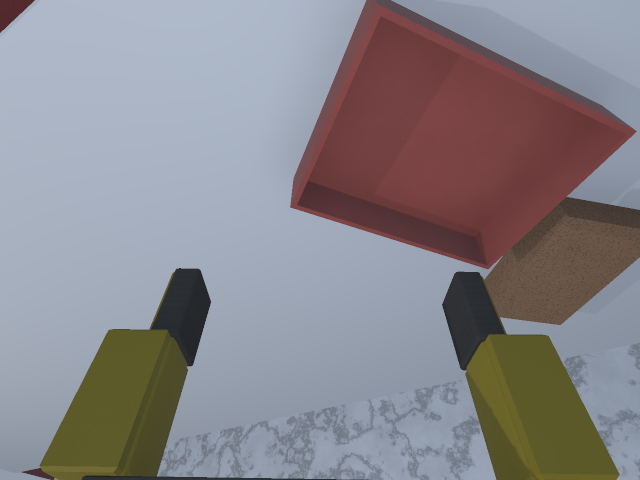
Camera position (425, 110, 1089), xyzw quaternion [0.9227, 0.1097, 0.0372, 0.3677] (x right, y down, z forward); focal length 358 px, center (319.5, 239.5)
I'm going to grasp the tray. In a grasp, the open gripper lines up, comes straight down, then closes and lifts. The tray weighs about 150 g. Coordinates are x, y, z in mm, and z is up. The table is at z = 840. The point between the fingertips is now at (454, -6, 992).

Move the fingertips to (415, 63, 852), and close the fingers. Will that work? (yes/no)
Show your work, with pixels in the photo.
Open fingertips: (196, 5) and (379, 7)
Their height above the table: 12 mm
Way in: a finger hits the tray at (386, 8).
Answer: no

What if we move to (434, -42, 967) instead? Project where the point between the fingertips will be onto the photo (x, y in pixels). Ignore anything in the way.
(272, 286)

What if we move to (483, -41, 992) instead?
(365, 338)
